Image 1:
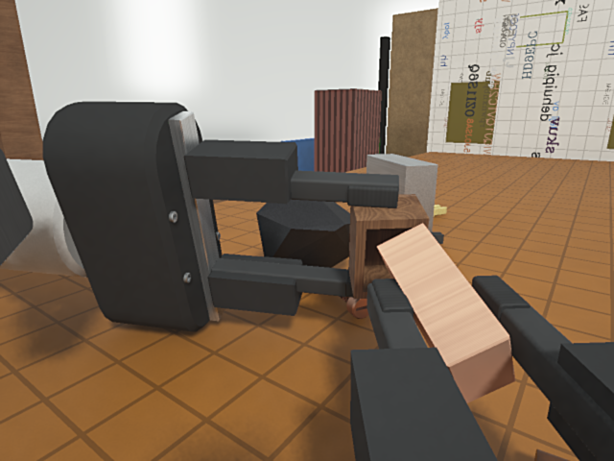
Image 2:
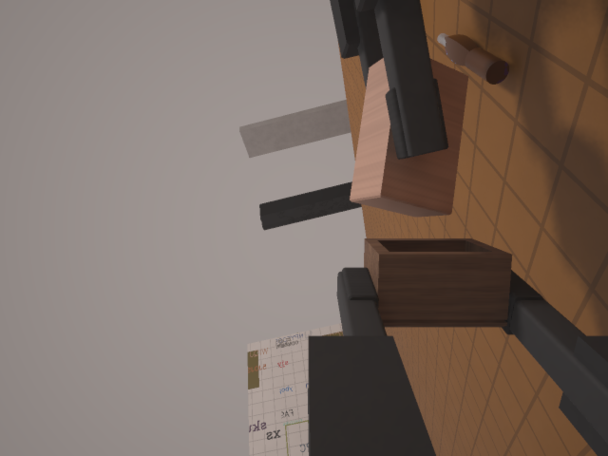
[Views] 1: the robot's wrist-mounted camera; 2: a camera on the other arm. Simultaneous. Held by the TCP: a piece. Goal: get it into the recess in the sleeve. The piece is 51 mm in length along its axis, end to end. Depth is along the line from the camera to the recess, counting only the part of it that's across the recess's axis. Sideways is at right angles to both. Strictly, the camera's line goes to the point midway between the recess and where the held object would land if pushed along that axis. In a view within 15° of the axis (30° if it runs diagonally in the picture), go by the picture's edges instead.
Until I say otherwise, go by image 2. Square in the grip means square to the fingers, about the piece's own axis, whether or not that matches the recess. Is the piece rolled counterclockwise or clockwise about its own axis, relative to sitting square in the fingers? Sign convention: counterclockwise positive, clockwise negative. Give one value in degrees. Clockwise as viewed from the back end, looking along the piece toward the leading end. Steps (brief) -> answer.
Across its leading end, its midline runs from (365, 199) to (431, 216)
Square in the fingers, that would run from (359, 201) to (440, 214)
So it's rolled about 23° counterclockwise
Final answer: 23
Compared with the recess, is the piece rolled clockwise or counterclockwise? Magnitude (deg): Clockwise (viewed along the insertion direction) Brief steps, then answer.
Across its leading end, its midline runs from (365, 199) to (431, 216)
Matched to the recess, that would run from (358, 201) to (440, 214)
So it's rolled about 24° counterclockwise
Final answer: 24° counterclockwise
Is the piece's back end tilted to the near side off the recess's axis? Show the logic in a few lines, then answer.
If it were straight, the piece would be seen about 85° from end-on
It's seen about 100° from end-on
Its back end leans 100 - 85 = 15° to the far side, so its leading end points to the near side
Final answer: no
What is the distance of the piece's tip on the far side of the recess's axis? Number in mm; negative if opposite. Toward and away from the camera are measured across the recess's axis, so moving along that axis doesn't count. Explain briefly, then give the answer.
Image 2: leading end at (399, 208), recess at (430, 245)
Image 1: leading end at (408, 258), recess at (389, 261)
Let g be the gap along the axis, d the offset away from image 2's camera, and s the offset to the right in image 2
s ≈ -10.8 mm
In image 2 it looks 12.5 mm out along the axis: 0.98 g + 0.17 d + 0.01 s = 12.5
In image 1 it looks 7.5 mm across the axis (right is positive): 0.82 d - 0.57 s = 7.5
Solving: g = 12.6 mm, d = 1.6 mm
Final answer: 1.6
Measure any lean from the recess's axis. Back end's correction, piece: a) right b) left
b
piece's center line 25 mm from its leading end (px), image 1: (440, 306)
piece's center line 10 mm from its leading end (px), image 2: (403, 180)
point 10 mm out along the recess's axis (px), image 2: (431, 216)
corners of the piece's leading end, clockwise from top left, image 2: (351, 201), (380, 197), (449, 215), (415, 217)
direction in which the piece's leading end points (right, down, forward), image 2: [-0.16, 0.98, -0.09]
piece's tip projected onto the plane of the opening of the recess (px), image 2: (398, 243)
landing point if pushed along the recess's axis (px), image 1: (401, 241)
